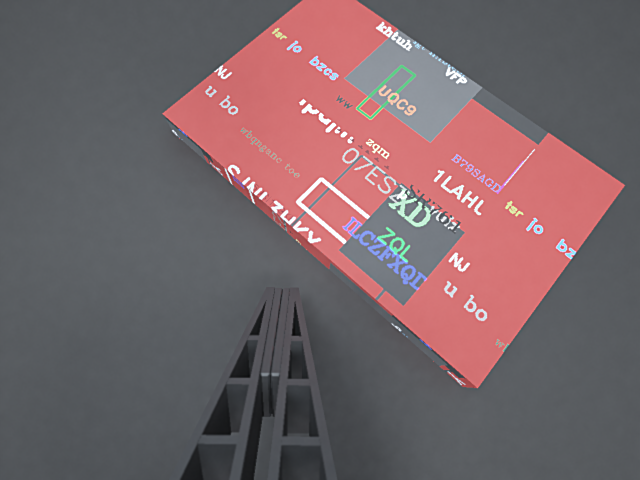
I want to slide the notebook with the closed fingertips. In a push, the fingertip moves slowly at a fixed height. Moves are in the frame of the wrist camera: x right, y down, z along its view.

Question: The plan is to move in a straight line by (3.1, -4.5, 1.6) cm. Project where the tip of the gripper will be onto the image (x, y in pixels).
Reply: (369, 180)

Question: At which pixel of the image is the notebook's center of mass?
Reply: (386, 157)

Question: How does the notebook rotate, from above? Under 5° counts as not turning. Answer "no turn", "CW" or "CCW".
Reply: no turn
